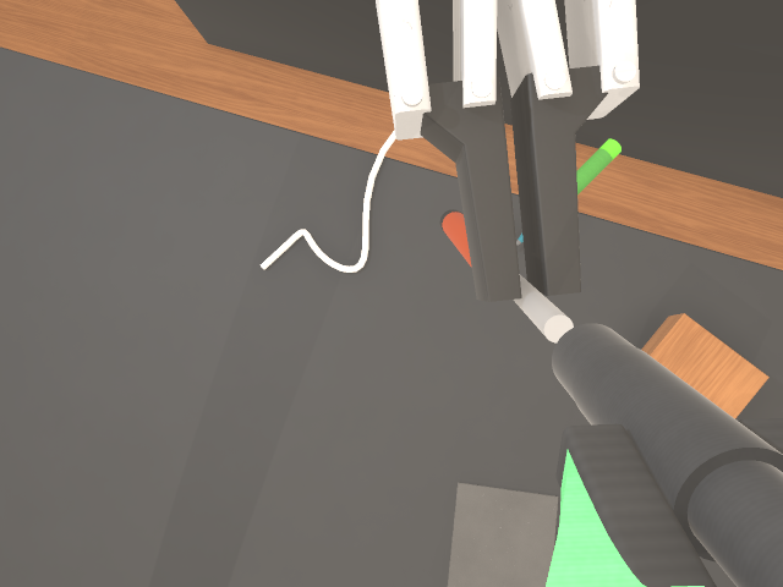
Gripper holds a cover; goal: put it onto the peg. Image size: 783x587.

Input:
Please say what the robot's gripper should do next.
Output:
It's lined up and straight, so slide it straight on.
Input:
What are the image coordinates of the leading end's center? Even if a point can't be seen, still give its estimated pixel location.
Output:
(587, 357)
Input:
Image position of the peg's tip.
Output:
(558, 329)
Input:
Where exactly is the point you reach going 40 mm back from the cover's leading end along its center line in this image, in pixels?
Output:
(739, 507)
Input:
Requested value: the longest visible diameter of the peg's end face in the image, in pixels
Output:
30 px
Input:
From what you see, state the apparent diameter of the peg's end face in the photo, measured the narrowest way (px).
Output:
27 px
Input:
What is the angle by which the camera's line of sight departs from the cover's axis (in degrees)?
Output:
28.7 deg
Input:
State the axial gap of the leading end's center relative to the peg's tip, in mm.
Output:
15.8 mm
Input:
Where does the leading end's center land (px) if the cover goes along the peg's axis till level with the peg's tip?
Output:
(558, 328)
